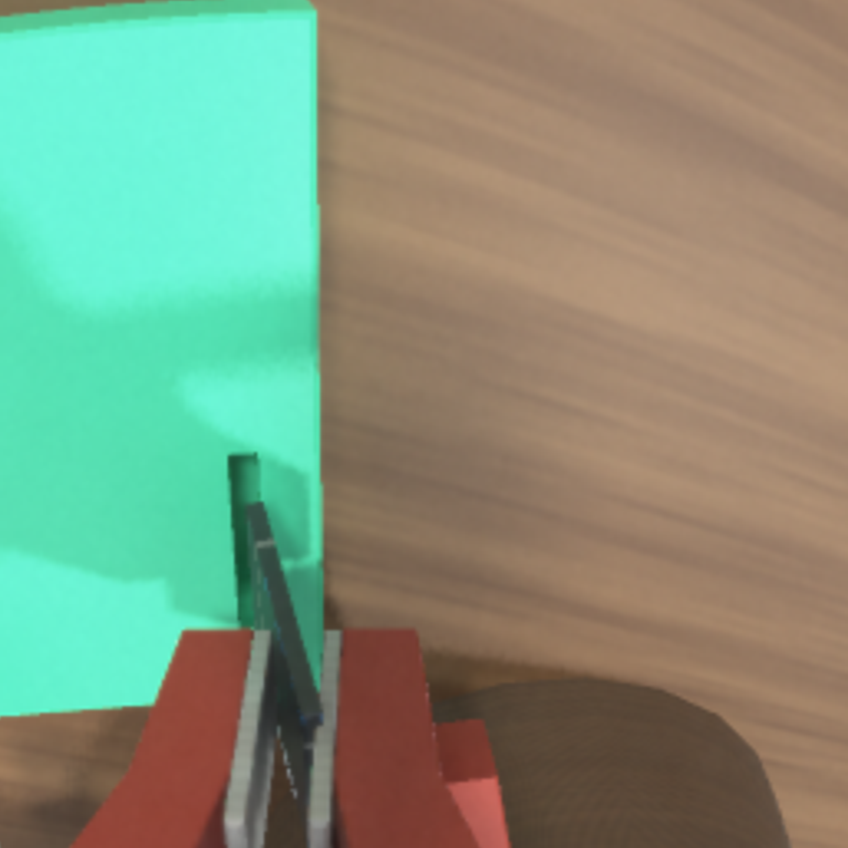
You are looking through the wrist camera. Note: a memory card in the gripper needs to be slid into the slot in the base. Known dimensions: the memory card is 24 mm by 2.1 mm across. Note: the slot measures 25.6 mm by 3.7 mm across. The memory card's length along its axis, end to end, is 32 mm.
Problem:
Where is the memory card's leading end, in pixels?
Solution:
[258, 576]
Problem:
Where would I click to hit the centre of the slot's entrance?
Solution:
[247, 545]
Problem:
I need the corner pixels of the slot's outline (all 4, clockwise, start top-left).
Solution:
[226, 454], [257, 452], [267, 627], [239, 629]
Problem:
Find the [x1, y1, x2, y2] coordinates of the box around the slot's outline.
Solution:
[226, 452, 267, 629]
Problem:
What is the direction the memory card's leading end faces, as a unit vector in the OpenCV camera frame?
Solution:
[-0.26, -0.76, 0.60]
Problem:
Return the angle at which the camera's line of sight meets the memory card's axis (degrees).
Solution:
44.8°
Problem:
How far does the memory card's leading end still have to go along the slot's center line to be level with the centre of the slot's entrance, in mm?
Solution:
5 mm
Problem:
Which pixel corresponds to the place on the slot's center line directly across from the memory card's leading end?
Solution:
[249, 566]
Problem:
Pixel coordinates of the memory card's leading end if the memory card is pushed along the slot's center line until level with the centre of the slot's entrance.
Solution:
[257, 554]
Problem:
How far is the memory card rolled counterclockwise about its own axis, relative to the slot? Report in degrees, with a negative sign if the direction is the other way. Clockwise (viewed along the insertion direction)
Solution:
1.3
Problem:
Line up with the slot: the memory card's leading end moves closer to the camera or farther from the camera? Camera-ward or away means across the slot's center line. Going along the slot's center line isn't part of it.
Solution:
Closer
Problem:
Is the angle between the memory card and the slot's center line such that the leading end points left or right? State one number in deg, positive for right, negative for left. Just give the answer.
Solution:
-6.9
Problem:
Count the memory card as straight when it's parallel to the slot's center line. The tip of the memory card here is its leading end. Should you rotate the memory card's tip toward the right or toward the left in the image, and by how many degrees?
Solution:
Toward the right, 6.9°
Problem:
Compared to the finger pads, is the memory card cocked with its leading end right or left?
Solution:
Left
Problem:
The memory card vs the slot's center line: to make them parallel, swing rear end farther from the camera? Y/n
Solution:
No
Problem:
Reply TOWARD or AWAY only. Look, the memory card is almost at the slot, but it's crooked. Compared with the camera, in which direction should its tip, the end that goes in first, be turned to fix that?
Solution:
AWAY
